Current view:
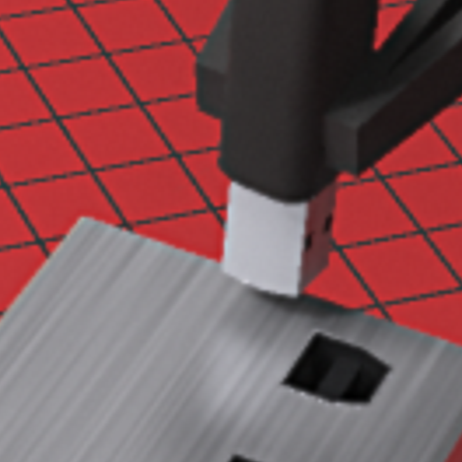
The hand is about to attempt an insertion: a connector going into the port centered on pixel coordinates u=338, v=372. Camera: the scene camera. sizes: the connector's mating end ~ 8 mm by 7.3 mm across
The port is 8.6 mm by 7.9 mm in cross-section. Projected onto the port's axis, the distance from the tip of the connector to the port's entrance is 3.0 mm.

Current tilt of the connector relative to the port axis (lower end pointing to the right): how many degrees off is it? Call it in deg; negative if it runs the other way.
1

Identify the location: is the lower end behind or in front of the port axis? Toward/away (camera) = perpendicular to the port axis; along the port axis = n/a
Behind

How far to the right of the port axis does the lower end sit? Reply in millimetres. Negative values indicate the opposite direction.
-7

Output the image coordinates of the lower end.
(278, 268)

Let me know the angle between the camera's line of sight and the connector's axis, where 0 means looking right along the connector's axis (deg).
53

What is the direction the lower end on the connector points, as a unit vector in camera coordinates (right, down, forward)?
[-0.05, 0.88, 0.47]

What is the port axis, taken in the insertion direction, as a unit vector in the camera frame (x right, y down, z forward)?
[-0.06, 0.88, 0.47]

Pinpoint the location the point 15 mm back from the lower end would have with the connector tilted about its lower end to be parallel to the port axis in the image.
(294, 134)

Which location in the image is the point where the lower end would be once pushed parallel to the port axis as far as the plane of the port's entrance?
(275, 293)
